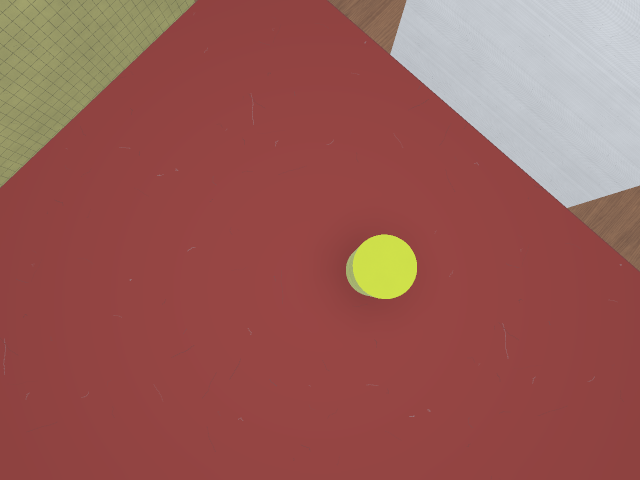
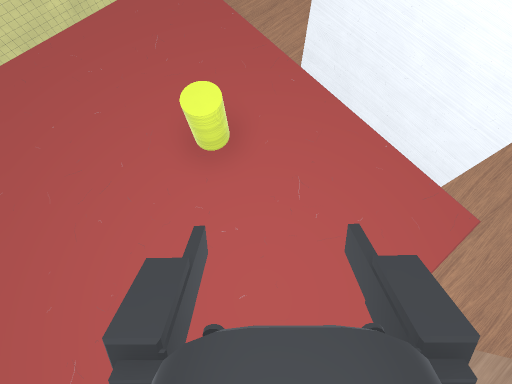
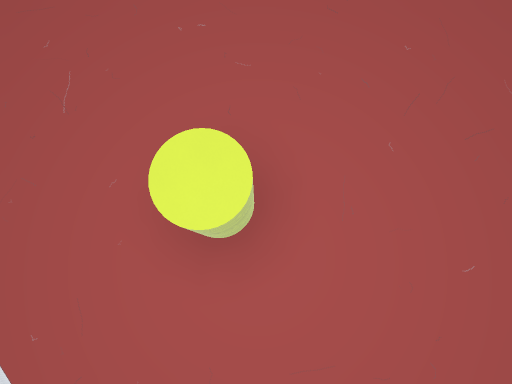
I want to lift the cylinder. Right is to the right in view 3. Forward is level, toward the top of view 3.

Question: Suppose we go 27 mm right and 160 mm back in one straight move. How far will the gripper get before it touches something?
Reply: All the way
